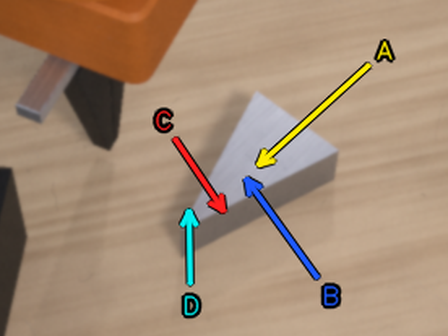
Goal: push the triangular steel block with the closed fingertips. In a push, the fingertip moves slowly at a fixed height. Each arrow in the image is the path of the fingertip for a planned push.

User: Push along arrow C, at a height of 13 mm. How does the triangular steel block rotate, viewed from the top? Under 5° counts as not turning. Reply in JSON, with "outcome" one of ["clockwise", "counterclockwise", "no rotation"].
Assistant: {"outcome": "counterclockwise"}
